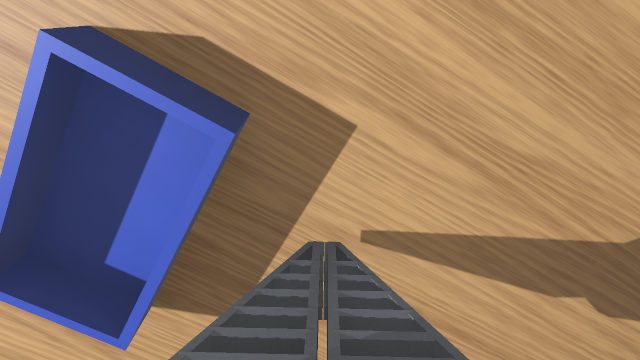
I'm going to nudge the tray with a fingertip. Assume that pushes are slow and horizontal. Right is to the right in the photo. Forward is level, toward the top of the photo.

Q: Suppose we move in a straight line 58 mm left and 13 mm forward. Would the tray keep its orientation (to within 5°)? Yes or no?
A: Yes
